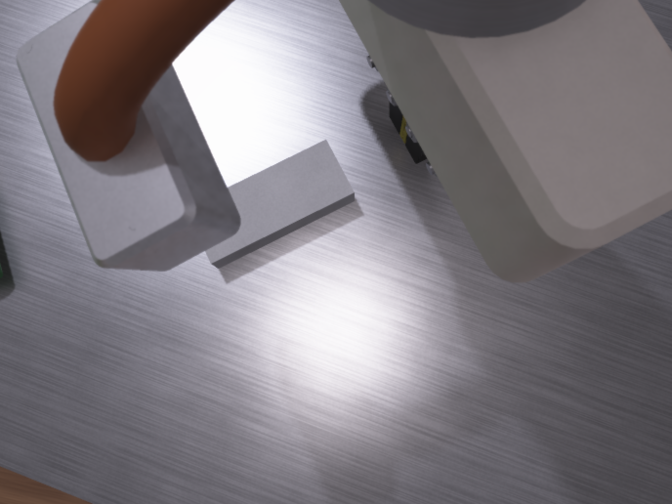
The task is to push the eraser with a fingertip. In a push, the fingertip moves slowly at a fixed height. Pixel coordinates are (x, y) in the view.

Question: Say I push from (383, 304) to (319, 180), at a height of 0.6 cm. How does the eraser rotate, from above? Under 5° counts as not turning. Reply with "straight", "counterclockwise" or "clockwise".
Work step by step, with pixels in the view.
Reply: In the view, it goes mostly up.
The center of mass is at (271, 204).
The push's line passes right of the center of mass.
Pushing up, right of the center of mass, turns it counterclockwise.
Answer: counterclockwise
